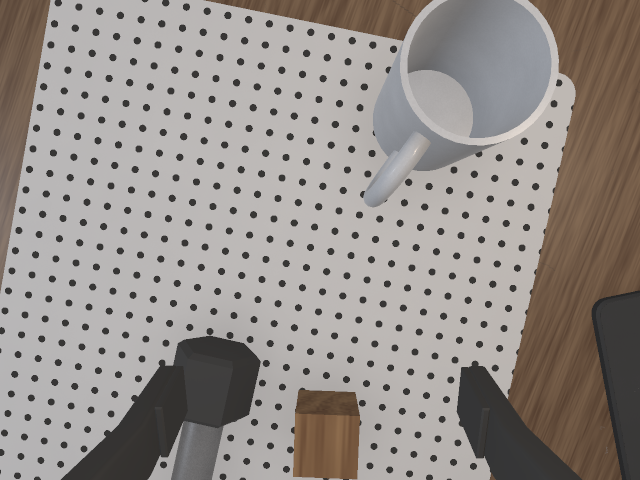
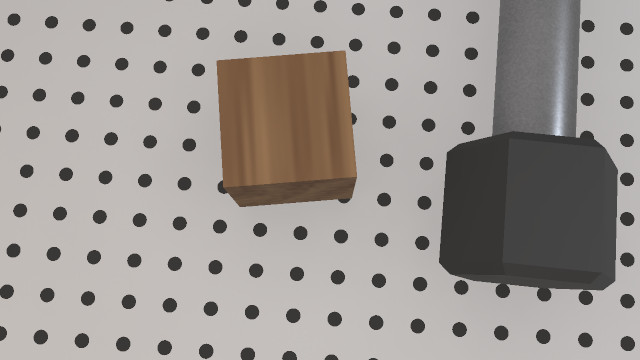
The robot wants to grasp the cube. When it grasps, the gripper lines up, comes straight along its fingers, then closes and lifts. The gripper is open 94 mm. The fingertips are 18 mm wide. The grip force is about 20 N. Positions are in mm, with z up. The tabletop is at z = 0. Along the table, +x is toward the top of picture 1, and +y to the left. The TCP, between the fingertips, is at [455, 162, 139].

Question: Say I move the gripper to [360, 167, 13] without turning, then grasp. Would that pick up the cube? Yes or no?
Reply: No
